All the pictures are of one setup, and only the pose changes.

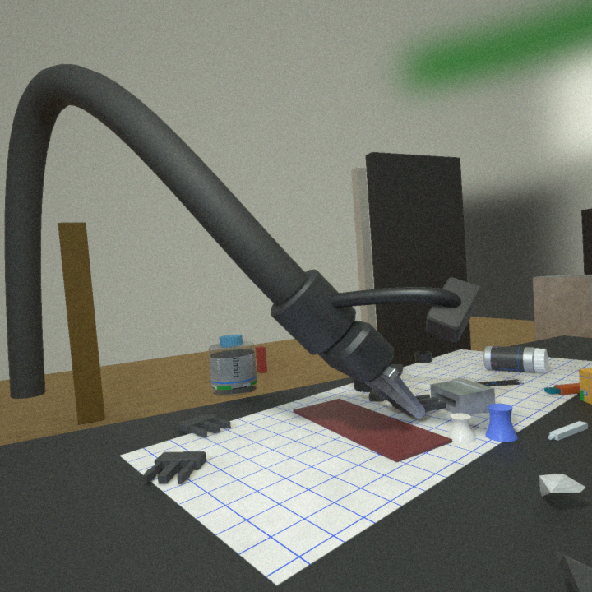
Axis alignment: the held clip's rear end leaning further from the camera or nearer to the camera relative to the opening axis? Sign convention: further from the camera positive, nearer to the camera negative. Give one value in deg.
0
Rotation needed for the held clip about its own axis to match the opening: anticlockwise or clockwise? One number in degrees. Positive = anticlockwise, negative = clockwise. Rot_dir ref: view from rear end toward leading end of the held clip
0
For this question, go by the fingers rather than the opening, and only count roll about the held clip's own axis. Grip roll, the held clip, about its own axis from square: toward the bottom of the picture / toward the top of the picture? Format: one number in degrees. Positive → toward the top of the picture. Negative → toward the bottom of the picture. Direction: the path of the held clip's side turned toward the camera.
0

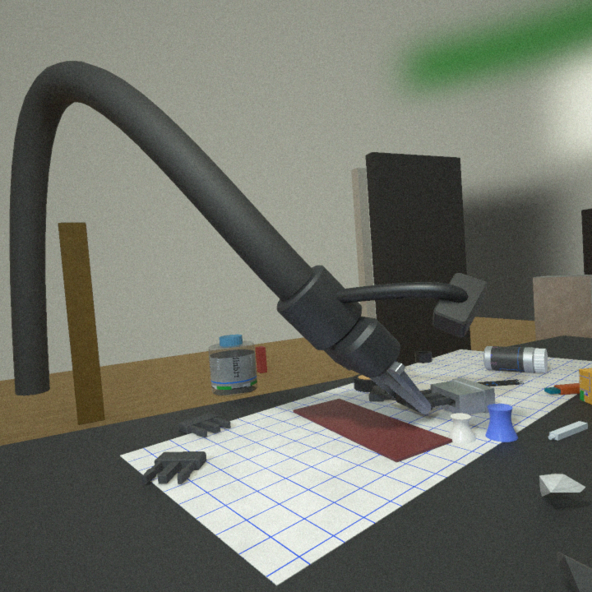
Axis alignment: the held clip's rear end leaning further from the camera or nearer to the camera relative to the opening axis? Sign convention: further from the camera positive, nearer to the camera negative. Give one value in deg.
-7
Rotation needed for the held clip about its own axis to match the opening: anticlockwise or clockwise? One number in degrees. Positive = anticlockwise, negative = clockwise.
3
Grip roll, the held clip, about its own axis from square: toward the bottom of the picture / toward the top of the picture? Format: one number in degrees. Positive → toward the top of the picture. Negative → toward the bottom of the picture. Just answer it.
-3

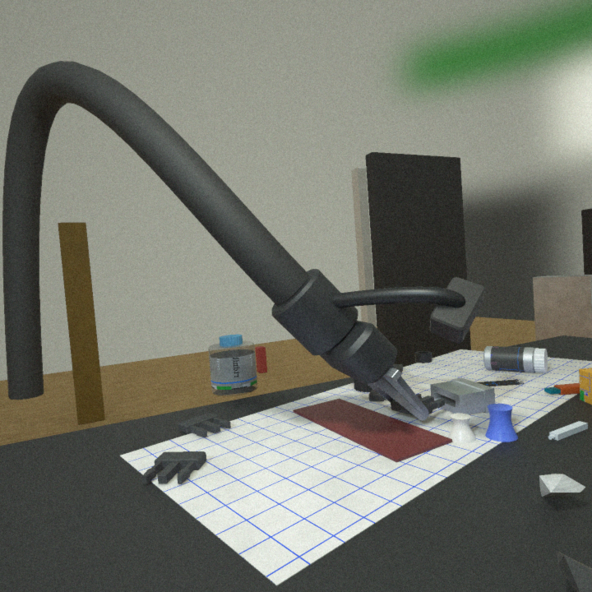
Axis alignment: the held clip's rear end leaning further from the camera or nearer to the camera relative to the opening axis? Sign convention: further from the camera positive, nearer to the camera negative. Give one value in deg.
-20
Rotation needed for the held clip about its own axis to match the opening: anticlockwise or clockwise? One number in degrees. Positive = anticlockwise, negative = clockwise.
0
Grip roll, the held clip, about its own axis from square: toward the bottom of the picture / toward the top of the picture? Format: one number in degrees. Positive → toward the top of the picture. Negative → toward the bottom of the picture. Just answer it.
0

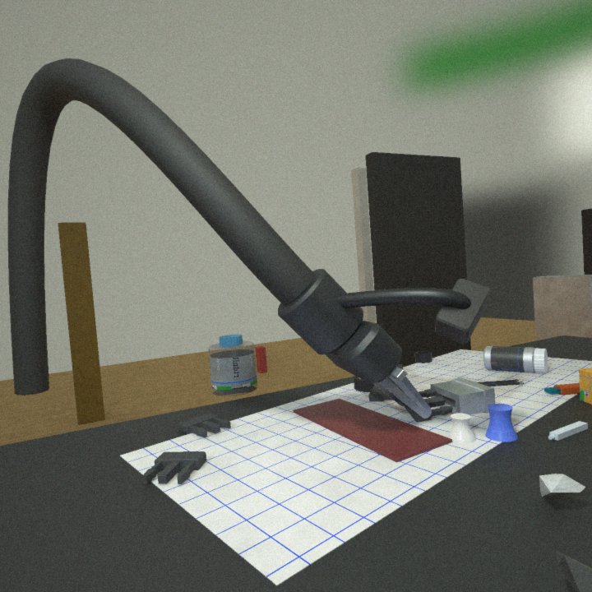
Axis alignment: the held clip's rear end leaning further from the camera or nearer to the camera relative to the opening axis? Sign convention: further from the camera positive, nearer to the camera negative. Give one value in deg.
0
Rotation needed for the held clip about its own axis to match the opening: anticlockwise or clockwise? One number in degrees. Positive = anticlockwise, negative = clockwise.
23
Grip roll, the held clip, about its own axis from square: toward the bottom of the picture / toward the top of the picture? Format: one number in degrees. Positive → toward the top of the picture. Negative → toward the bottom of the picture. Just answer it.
-23

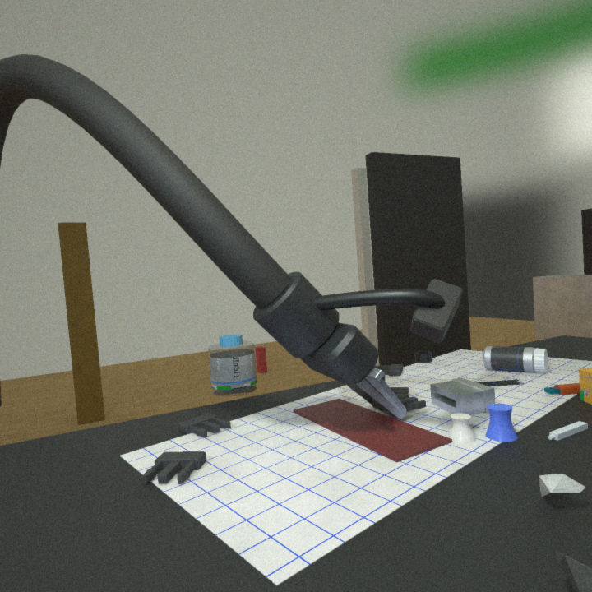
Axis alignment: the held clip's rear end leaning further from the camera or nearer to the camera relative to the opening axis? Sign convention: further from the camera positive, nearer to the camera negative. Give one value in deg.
-5
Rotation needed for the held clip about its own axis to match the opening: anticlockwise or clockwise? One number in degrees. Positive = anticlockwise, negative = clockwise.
0
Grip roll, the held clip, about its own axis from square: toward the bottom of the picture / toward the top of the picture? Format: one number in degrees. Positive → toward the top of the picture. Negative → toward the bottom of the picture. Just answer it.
0

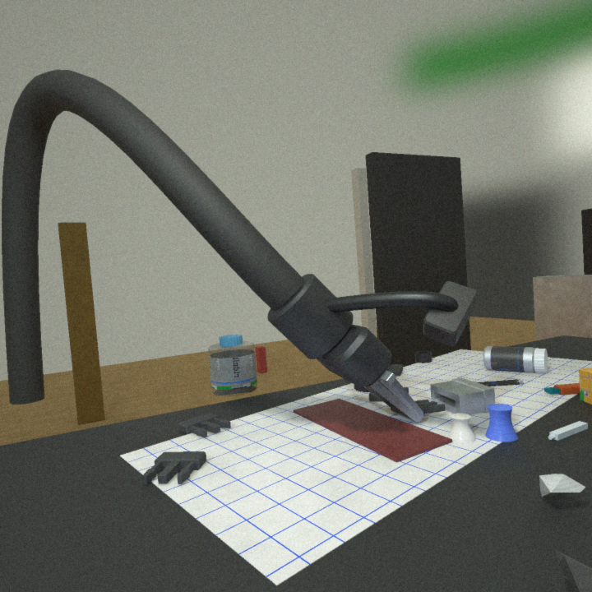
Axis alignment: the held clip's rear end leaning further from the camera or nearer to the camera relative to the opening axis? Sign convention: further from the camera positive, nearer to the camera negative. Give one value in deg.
-1
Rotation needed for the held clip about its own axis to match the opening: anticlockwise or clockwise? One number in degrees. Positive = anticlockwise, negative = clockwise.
-5
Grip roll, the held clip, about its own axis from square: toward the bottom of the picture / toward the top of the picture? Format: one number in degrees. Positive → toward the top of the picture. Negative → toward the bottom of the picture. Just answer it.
5

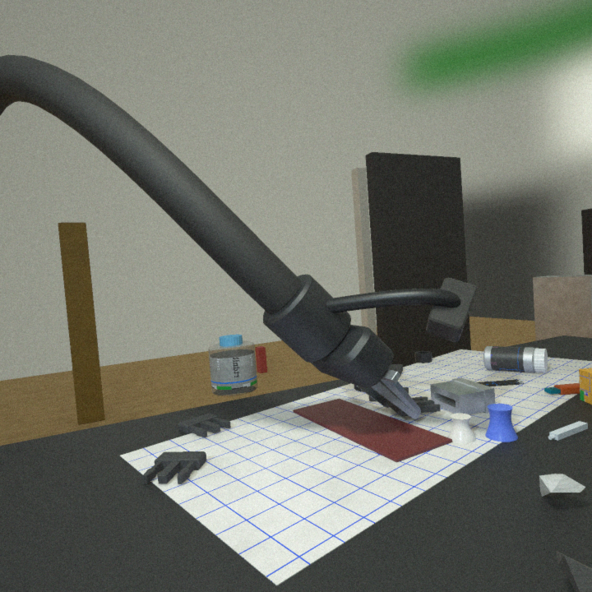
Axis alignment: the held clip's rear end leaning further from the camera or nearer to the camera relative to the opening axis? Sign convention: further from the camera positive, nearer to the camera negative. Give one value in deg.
7
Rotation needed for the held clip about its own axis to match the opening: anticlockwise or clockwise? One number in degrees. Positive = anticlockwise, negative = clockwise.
0
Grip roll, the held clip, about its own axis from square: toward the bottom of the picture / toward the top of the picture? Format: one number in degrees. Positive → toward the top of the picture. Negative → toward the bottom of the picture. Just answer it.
-1

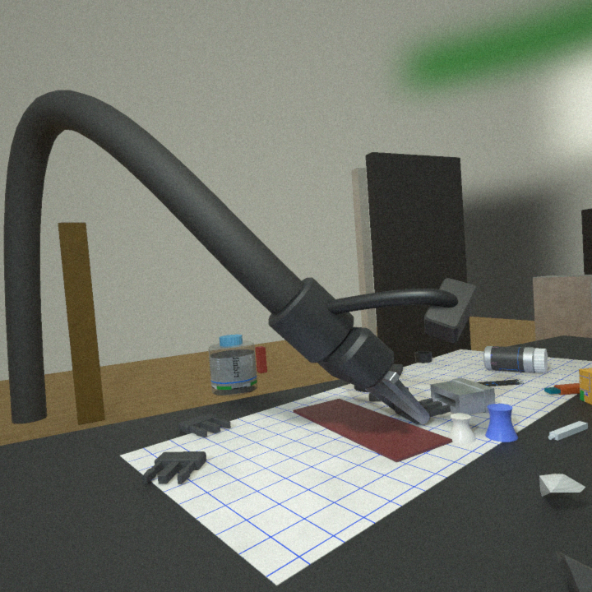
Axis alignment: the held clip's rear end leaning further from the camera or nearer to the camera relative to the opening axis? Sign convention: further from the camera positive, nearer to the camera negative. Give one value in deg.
0
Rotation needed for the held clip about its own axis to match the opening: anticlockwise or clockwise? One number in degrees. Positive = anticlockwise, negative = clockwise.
-1
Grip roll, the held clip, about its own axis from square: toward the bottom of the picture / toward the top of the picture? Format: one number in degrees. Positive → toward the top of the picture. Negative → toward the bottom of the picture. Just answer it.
-2
